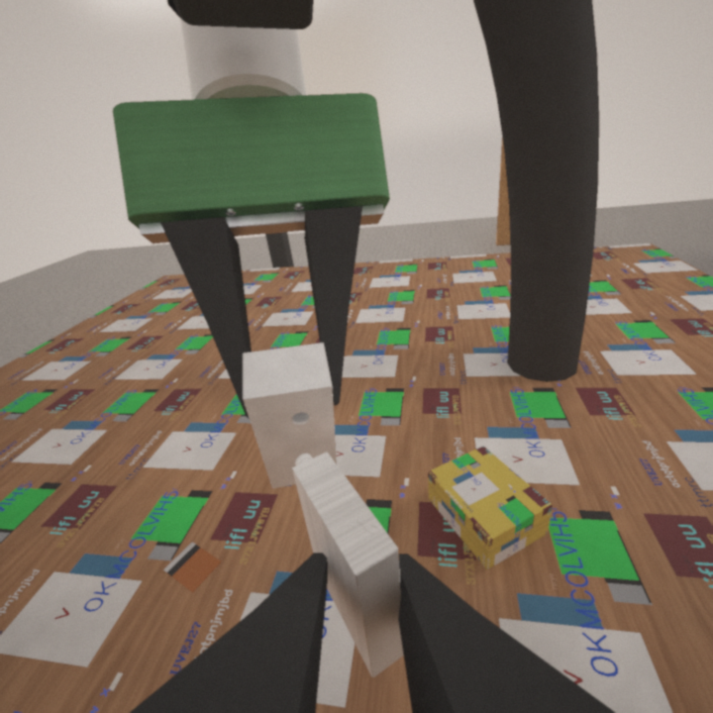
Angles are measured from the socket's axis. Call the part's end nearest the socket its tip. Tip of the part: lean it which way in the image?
Right
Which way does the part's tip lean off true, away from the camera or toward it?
Away
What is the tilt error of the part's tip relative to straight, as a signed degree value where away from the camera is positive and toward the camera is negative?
+18°
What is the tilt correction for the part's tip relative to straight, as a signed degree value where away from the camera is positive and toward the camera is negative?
-18°
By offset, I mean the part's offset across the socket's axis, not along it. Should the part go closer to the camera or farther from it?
Farther
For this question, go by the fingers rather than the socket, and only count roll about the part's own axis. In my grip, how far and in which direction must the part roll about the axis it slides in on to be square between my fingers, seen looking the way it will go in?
8° clockwise
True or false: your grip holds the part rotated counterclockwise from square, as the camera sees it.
True
